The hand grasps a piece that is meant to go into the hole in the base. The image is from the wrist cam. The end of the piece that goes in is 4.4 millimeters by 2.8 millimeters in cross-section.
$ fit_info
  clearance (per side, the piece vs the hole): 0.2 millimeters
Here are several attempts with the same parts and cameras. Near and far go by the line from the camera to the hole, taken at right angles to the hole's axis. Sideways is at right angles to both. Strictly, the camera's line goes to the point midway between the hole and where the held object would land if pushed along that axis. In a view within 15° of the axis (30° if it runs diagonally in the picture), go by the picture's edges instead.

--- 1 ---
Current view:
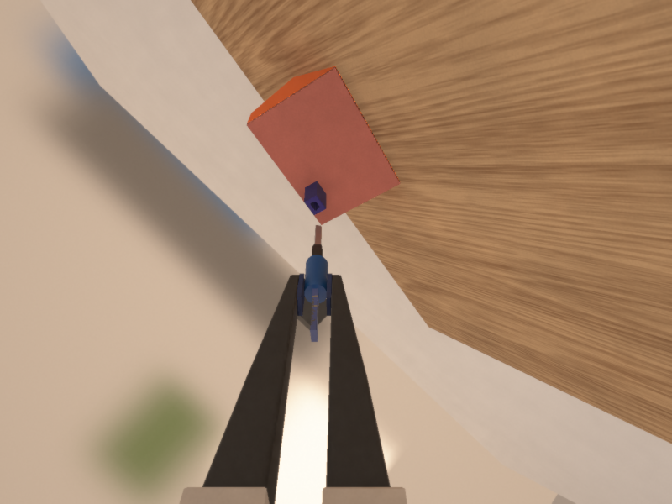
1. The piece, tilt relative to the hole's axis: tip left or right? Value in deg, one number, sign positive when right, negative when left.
1

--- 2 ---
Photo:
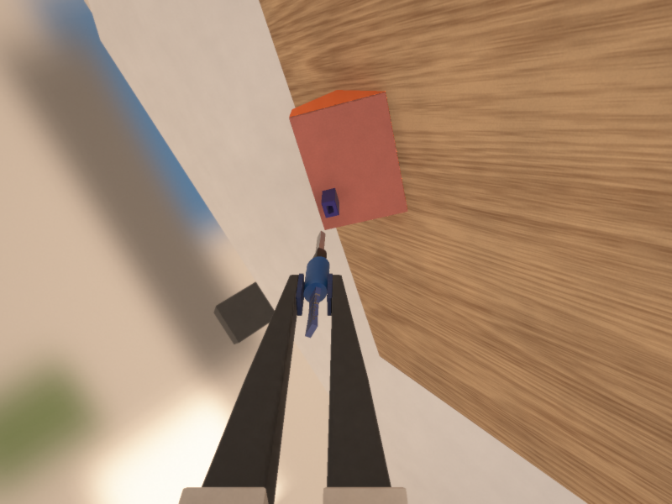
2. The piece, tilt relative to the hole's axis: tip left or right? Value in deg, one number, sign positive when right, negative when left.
1

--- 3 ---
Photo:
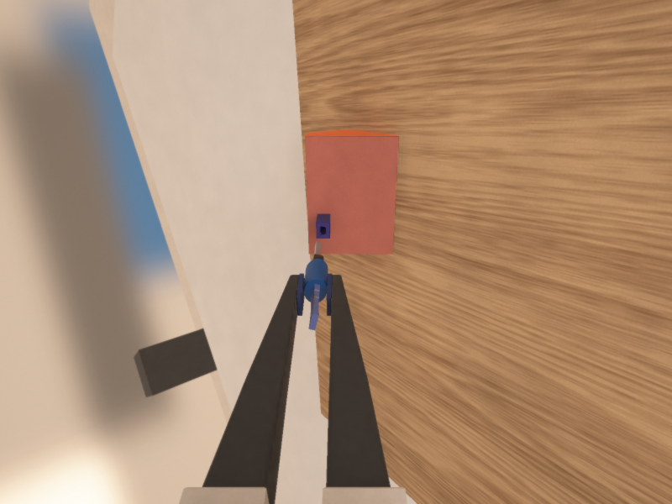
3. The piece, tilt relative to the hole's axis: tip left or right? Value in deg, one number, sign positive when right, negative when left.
-1

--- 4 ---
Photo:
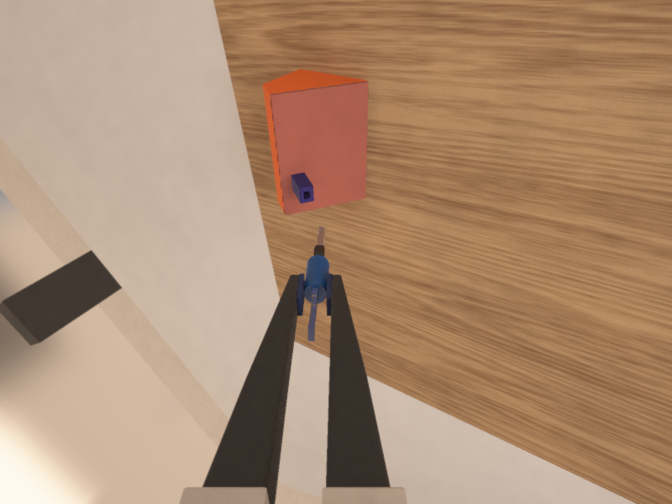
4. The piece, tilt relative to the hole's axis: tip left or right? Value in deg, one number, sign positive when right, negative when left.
20

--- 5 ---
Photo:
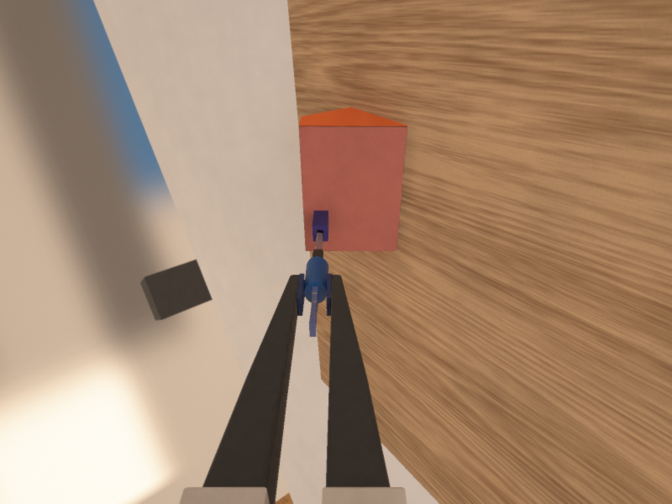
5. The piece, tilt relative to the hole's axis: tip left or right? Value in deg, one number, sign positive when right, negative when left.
0
